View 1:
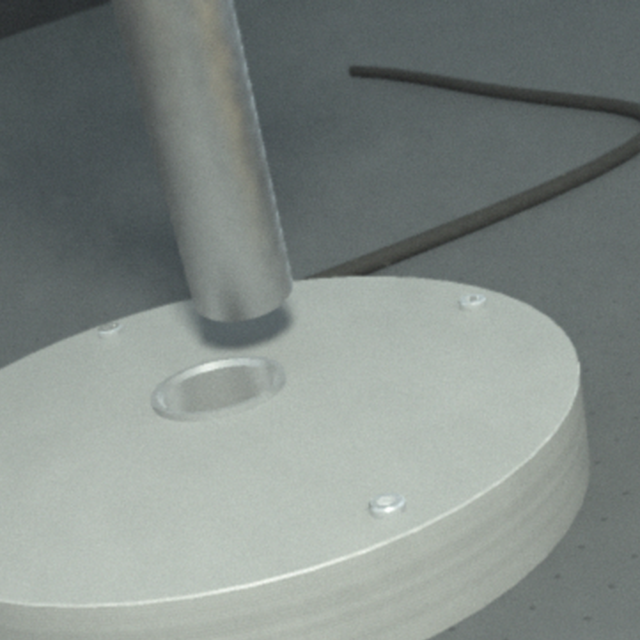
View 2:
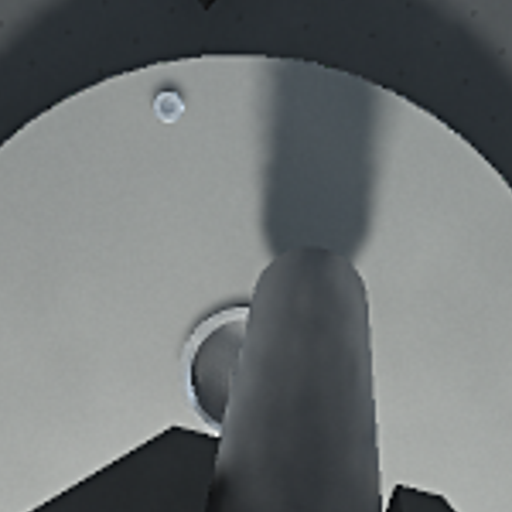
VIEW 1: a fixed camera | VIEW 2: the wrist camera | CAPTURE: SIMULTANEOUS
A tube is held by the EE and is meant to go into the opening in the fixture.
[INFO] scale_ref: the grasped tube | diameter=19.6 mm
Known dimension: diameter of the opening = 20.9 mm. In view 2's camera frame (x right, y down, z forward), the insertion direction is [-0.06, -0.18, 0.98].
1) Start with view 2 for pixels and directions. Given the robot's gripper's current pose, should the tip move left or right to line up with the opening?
Left
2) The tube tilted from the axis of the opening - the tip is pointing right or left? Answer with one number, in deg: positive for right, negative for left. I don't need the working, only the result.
+3
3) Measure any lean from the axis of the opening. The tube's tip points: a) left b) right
b
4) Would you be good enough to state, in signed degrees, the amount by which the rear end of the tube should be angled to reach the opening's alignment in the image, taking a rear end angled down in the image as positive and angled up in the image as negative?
-13°
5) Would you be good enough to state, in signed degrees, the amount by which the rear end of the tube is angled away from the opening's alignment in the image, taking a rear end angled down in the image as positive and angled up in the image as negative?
+13°
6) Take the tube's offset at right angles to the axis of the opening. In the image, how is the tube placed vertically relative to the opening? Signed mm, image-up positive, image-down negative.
+14.0 mm
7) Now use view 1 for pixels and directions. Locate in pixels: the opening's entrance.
(217, 384)
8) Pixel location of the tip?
(243, 292)
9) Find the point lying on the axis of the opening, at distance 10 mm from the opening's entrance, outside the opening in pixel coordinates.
(206, 334)
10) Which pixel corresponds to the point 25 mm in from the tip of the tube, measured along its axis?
(215, 178)
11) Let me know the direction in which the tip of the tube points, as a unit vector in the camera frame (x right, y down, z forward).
[0.17, 0.77, 0.62]
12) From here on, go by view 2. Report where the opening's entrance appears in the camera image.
(248, 376)
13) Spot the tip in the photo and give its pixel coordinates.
(310, 303)
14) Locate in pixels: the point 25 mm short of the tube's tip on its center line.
(306, 351)
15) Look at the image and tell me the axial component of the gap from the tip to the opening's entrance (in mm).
11.2
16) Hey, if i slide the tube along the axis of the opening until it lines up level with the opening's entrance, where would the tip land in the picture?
(308, 299)
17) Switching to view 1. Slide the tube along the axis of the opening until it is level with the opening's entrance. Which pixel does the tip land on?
(254, 345)
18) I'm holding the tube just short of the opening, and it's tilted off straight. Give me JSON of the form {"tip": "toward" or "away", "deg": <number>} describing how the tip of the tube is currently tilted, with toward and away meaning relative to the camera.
{"tip": "away", "deg": 14}
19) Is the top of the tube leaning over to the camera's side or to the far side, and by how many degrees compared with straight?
To the camera's side, 14 degrees.
